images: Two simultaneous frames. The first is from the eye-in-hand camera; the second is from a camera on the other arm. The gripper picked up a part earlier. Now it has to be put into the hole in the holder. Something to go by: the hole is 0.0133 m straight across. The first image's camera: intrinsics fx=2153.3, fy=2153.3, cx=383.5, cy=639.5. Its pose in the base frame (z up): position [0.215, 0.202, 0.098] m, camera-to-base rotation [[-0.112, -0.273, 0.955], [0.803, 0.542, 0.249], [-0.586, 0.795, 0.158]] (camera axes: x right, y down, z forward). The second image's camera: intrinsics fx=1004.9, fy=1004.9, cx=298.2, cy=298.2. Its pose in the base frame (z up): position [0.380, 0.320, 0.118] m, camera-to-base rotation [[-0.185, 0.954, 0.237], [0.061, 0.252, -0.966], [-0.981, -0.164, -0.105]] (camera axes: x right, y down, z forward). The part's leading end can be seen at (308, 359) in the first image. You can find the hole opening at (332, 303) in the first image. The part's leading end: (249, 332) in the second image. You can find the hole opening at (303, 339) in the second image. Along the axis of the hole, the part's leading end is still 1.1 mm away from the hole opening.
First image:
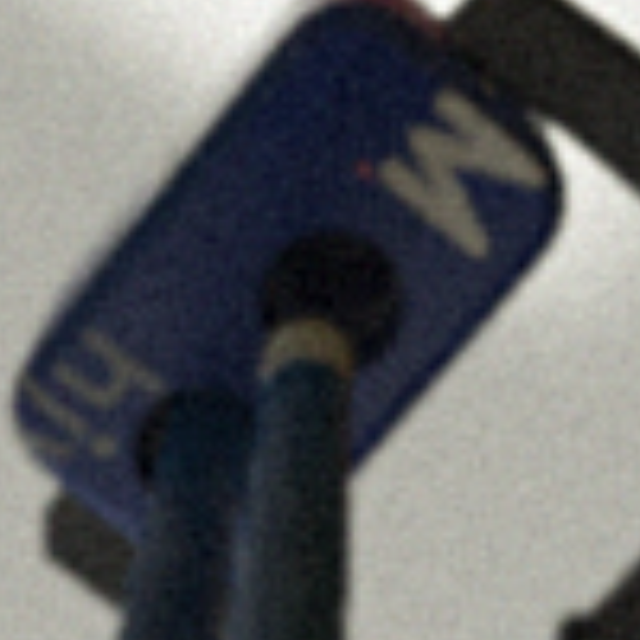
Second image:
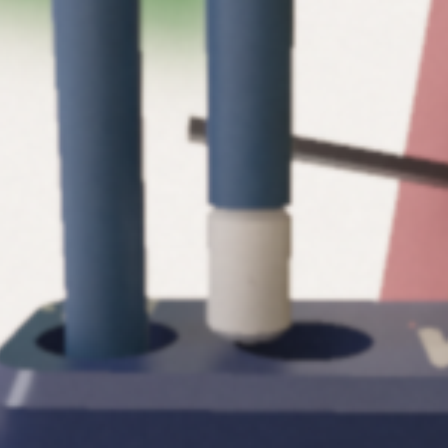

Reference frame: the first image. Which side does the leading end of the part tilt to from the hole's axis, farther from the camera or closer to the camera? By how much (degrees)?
0 degrees
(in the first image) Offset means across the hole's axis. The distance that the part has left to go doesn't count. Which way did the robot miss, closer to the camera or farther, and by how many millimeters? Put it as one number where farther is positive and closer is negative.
+5.0 mm
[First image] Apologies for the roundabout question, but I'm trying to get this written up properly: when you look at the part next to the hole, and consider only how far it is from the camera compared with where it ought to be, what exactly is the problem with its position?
It's too far from the camera
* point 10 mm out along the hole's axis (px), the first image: (331, 334)
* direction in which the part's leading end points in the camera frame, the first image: [-0.01, -0.40, 0.91]
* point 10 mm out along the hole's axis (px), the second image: (305, 235)
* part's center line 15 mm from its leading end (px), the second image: (249, 170)
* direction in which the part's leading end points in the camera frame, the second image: [-0.02, 0.97, 0.25]
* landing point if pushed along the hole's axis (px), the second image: (249, 343)
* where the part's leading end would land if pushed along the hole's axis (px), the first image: (309, 356)
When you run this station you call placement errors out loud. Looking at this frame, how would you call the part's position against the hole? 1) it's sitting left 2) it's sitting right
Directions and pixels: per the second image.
1
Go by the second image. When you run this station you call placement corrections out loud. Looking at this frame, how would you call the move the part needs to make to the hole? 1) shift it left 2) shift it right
2
